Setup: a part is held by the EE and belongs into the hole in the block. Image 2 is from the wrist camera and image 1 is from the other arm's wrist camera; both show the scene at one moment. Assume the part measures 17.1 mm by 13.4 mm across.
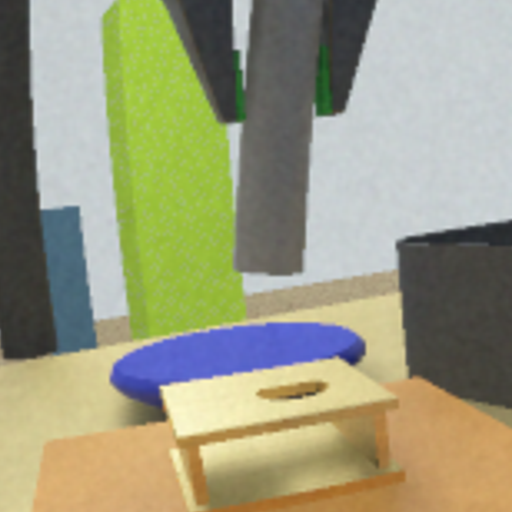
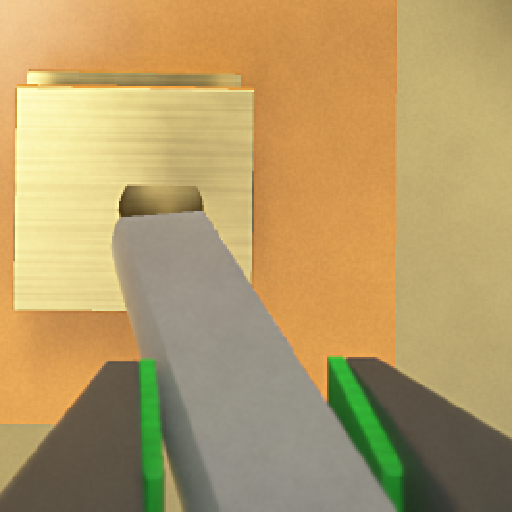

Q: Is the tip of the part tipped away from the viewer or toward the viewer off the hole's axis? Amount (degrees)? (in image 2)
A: Toward, 3°

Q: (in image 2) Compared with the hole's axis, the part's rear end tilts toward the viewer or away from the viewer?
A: Away

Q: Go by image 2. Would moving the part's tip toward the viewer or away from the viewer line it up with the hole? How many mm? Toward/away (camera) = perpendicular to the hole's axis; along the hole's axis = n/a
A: Away, 5.7 mm

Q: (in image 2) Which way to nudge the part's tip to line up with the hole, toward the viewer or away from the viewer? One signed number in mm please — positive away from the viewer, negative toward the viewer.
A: +5.7

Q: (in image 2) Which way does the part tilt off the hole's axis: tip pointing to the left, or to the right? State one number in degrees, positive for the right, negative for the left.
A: -8
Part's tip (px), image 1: (268, 270)
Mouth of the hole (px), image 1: (292, 389)
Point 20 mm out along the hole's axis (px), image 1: (282, 307)
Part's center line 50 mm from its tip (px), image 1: (281, 61)
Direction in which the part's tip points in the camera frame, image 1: [-0.07, 0.99, 0.14]
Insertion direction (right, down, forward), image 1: [0.08, 0.98, 0.17]
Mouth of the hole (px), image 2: (161, 210)
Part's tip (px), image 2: (162, 243)
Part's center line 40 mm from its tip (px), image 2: (240, 418)
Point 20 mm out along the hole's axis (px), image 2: (167, 254)
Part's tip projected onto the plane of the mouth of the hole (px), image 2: (154, 183)
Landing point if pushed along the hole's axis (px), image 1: (281, 385)
